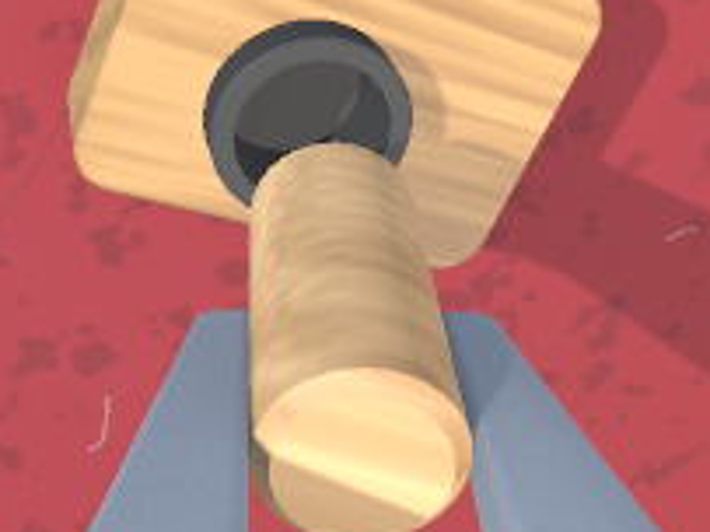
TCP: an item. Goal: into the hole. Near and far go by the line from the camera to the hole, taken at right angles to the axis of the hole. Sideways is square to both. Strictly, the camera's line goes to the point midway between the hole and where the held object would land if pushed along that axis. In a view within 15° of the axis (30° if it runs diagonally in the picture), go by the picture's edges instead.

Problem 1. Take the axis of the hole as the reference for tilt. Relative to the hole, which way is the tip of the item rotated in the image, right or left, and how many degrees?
Right, 8.6 degrees
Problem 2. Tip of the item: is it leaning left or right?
Right.
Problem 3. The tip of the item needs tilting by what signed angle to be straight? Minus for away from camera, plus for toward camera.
+7.3°
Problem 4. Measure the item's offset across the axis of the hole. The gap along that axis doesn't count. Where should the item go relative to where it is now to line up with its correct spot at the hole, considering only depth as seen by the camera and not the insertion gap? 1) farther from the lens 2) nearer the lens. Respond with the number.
2
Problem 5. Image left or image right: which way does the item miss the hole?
Image left
